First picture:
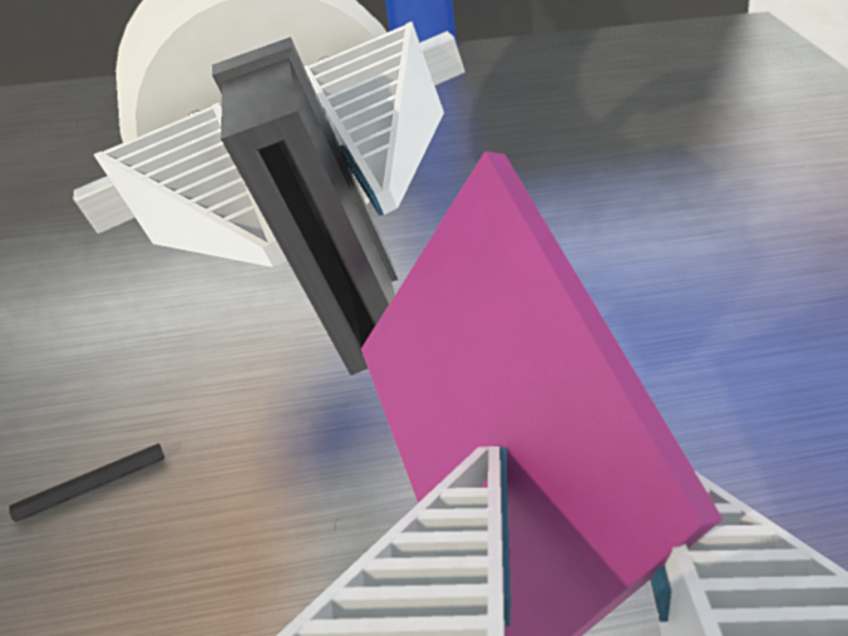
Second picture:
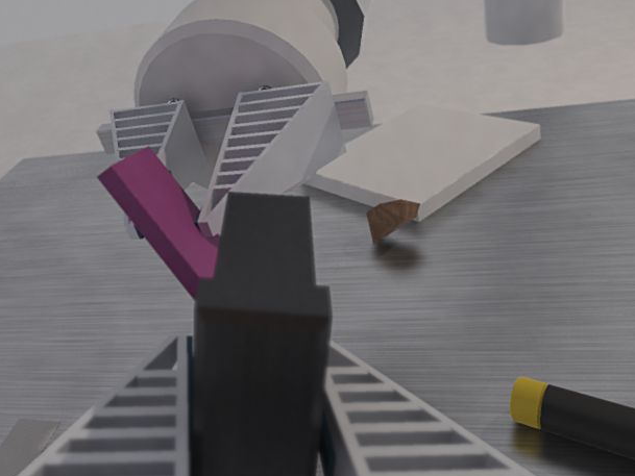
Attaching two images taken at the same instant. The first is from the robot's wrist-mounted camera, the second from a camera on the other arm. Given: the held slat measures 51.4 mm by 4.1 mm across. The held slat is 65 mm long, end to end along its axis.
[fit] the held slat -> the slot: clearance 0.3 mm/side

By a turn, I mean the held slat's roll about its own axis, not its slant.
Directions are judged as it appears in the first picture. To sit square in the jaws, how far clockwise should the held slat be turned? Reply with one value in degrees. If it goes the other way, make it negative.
-31
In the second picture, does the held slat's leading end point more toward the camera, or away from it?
Toward
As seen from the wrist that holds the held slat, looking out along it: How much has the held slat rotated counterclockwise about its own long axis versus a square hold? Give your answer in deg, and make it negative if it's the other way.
-31
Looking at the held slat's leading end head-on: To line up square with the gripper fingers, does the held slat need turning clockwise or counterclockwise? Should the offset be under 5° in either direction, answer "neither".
Clockwise
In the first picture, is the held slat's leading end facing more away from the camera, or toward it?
Away
